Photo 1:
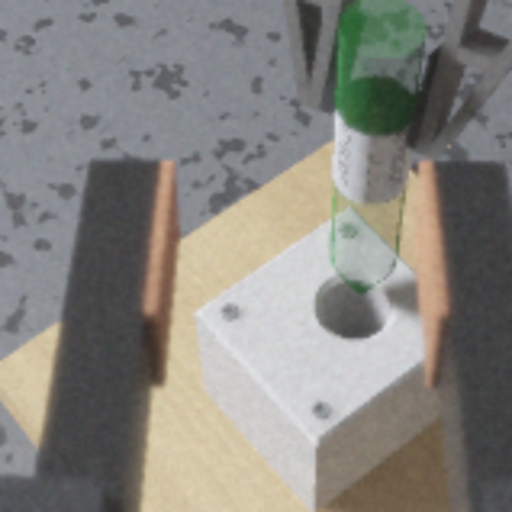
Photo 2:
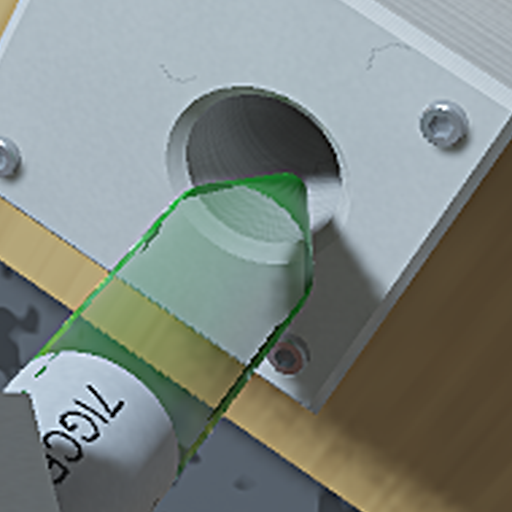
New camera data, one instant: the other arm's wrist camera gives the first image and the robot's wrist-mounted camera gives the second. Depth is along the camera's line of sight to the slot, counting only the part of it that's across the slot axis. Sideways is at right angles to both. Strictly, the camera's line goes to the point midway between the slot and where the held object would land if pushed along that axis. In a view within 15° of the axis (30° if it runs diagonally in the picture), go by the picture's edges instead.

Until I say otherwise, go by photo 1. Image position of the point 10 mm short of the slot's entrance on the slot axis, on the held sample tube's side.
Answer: (357, 282)

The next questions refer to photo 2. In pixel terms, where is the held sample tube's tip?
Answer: (289, 190)

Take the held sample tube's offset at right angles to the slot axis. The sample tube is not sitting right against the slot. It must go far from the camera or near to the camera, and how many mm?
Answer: Far from the camera, by 2.4 mm.

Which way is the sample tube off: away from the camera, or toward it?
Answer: toward

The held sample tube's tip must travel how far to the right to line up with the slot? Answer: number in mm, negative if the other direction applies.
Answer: -3.1

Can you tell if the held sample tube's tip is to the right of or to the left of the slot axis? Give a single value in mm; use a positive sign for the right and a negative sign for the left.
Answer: 3.1

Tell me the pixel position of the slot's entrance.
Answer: (257, 176)

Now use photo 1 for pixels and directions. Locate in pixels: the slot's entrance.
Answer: (355, 306)

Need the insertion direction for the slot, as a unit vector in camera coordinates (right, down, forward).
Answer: [-0.01, 0.50, 0.86]

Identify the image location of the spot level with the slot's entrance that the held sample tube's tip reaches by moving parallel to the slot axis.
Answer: (360, 291)

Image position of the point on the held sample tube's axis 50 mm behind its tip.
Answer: (373, 148)

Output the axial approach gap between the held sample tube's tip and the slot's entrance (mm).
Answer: 1.9 mm

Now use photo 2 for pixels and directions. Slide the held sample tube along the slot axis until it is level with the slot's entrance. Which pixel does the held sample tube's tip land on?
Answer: (296, 181)

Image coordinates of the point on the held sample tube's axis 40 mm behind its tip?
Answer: (102, 421)

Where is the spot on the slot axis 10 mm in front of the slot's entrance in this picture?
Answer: (215, 226)

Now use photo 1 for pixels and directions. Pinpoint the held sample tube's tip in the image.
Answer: (361, 287)

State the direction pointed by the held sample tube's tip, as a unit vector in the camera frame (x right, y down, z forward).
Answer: [-0.01, 0.50, 0.86]
